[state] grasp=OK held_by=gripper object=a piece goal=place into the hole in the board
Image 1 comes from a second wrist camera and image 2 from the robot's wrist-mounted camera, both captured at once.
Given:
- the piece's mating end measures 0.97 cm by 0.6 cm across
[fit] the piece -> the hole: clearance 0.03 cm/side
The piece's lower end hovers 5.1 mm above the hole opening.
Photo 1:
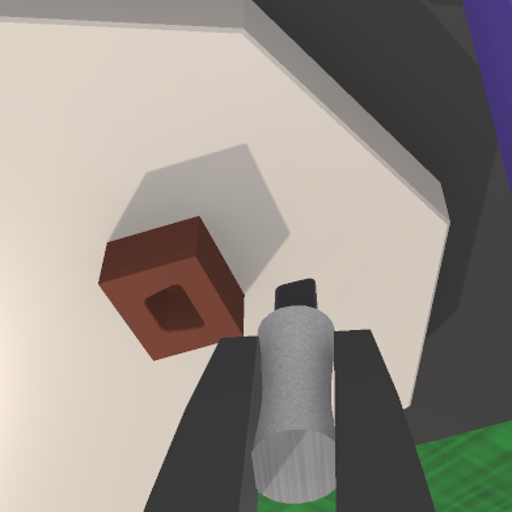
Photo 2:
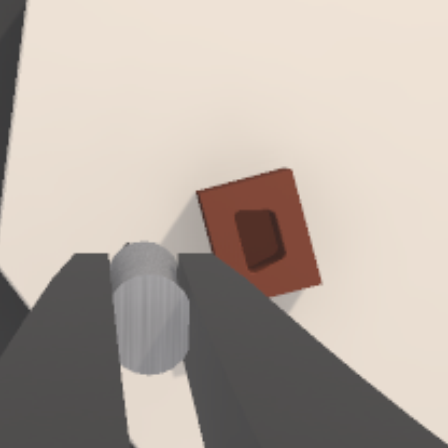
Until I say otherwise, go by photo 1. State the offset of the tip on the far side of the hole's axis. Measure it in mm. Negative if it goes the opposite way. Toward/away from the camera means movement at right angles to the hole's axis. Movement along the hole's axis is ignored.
-7.6

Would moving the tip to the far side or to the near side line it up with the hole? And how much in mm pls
Far side, 7.6 mm

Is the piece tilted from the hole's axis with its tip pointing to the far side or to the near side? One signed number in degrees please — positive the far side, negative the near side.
+5.8

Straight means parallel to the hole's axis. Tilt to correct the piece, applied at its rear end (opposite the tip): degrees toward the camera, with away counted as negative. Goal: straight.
-5.8°

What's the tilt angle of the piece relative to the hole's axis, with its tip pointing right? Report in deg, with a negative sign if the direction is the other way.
+2.0

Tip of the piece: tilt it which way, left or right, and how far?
2.0° to the left

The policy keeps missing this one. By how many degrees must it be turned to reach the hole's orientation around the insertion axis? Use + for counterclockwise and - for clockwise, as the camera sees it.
15.3°

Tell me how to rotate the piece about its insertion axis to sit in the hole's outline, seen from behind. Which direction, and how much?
Counterclockwise, 15.3 degrees
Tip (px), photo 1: (297, 303)
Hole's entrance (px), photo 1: (173, 311)
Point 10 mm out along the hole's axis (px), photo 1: (167, 363)
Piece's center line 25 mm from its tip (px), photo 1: (296, 440)
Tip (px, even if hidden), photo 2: (141, 272)
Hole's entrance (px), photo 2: (260, 238)
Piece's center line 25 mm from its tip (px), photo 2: (148, 316)
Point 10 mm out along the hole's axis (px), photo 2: (269, 244)
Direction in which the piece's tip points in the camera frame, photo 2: [0.02, -0.13, 0.99]
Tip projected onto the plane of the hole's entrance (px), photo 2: (141, 268)
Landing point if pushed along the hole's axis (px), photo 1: (296, 277)

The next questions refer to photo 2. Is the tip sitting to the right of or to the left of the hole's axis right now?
Left

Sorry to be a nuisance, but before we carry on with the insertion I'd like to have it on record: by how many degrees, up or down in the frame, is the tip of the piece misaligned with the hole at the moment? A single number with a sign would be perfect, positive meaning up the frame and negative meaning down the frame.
+6.1°

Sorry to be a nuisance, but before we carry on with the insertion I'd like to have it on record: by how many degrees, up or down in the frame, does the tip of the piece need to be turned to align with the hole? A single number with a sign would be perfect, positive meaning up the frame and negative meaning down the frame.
-6.1°
